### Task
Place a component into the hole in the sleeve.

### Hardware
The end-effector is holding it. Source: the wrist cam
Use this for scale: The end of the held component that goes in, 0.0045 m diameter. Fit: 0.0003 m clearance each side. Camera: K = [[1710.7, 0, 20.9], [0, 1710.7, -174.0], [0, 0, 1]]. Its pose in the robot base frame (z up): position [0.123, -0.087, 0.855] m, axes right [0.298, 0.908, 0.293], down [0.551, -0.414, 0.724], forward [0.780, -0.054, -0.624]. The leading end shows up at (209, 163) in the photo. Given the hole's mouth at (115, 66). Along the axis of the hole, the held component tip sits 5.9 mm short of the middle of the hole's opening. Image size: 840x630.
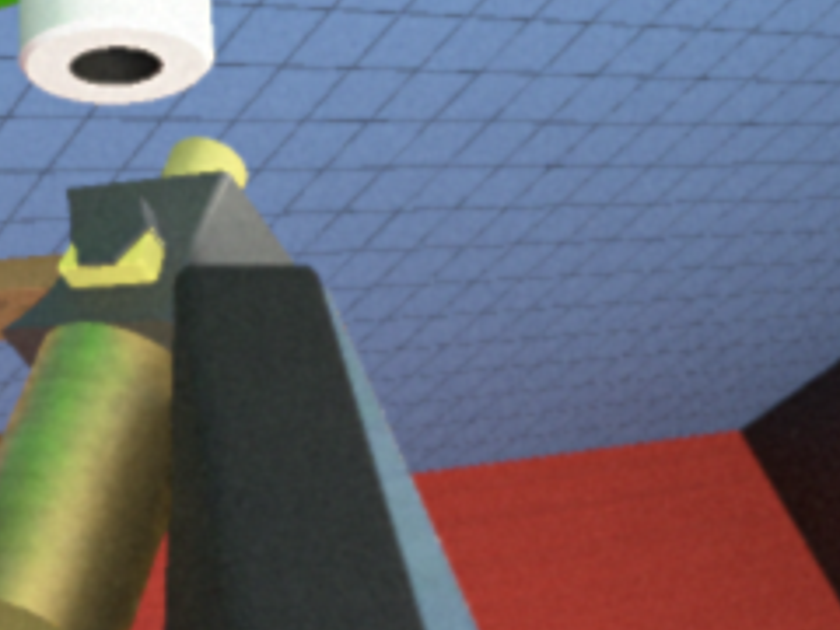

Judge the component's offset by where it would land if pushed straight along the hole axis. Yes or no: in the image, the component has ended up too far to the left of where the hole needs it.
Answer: No
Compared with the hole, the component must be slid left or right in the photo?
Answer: Left
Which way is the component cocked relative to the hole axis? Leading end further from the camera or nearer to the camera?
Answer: further
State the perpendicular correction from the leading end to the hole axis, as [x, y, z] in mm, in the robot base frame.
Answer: [-1.5, -4.6, -1.5]
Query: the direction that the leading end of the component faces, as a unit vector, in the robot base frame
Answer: [0.31, 0.56, -0.77]
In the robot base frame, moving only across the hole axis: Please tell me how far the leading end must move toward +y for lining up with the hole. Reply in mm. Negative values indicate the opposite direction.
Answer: -5
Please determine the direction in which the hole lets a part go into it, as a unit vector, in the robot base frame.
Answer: [-0.04, 0.32, -0.95]
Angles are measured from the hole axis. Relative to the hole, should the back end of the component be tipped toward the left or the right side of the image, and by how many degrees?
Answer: Toward the right side, 21 degrees
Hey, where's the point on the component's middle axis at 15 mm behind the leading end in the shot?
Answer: (119, 389)
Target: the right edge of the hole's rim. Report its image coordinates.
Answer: (159, 65)
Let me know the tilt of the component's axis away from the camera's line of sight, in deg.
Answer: 53
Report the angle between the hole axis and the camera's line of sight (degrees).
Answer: 65
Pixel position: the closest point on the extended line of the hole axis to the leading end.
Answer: (119, 162)
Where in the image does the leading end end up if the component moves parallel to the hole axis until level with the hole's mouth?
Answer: (202, 67)
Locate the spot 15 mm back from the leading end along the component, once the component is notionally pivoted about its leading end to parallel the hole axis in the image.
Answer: (226, 440)
